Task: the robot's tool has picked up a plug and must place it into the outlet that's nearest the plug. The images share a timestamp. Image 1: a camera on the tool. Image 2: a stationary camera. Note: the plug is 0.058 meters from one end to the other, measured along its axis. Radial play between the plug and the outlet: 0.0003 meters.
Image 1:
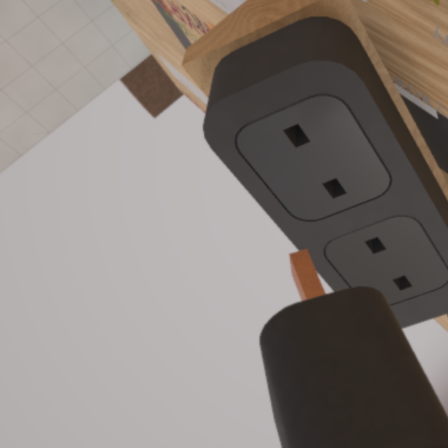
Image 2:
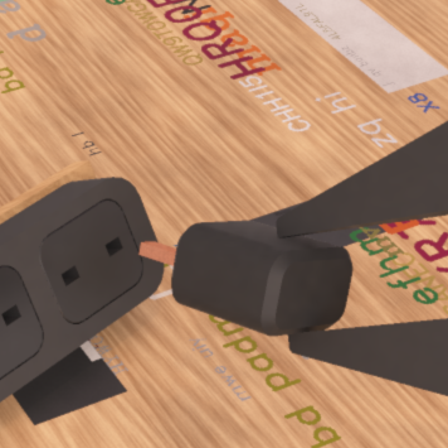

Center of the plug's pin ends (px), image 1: (302, 295)
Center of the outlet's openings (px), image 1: (316, 163)
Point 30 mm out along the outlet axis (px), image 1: (317, 244)
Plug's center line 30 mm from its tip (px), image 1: (344, 403)
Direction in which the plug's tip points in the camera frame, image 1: [-0.36, -0.53, 0.77]
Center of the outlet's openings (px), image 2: (92, 261)
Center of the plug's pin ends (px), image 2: (168, 246)
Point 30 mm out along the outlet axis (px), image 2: (151, 258)
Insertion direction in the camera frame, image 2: [-0.57, 0.00, 0.82]
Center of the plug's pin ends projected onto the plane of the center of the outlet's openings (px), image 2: (84, 250)
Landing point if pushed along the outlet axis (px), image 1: (303, 172)
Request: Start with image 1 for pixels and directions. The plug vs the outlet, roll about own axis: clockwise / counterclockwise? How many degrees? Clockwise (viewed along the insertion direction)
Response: Clockwise, 25.0°
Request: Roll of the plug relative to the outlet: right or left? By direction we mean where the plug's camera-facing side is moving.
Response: Right
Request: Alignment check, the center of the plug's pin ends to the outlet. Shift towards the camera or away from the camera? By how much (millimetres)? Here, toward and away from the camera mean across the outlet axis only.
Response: Towards, 4 mm
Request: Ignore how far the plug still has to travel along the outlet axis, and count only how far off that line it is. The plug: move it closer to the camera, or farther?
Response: Closer
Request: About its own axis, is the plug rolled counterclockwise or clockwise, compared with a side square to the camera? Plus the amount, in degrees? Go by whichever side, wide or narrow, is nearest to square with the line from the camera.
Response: Clockwise, 9.5°
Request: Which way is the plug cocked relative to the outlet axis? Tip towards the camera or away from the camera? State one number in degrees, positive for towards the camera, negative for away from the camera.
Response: -7.5
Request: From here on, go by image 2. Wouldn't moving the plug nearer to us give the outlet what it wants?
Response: No
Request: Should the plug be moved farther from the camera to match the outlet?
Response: Yes
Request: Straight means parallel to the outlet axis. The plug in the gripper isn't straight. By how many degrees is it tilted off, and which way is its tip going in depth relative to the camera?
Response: 6.4°, tip toward the camera
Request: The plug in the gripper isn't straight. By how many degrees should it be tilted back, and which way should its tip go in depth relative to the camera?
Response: 6.4°, tip away from the camera
